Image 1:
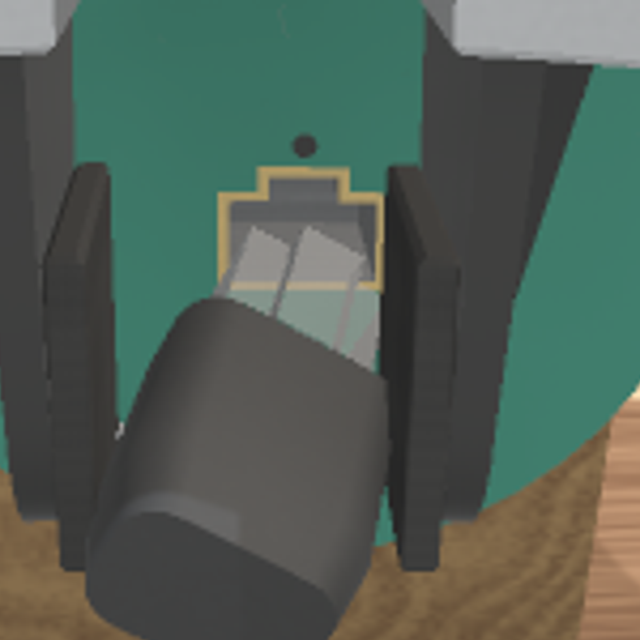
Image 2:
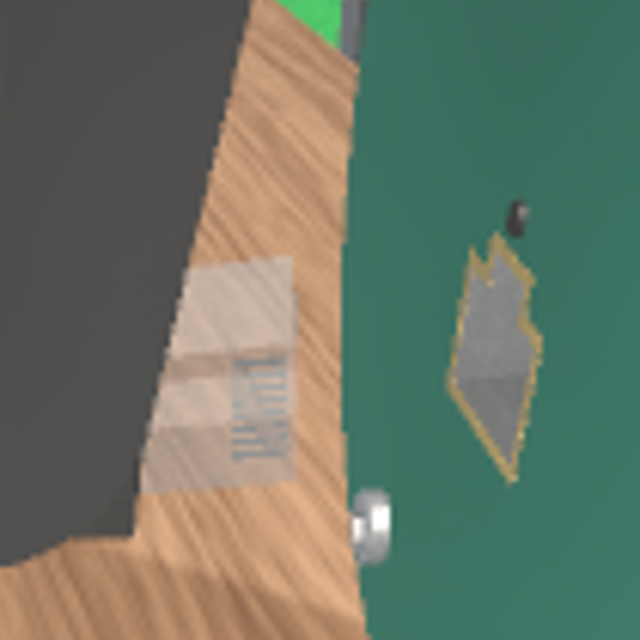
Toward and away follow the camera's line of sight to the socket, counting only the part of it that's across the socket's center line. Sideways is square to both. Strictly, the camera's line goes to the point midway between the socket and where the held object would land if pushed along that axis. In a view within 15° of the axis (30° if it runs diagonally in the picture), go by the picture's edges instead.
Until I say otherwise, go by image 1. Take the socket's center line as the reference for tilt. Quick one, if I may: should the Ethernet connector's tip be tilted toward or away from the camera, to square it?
Away

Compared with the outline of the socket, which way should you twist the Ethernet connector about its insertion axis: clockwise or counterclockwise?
Twist it counterclockwise.

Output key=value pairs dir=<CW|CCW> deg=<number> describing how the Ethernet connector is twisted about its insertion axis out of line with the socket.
dir=CW deg=27

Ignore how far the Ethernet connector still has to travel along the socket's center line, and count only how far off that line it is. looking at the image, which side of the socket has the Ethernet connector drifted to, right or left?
left

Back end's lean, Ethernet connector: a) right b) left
b
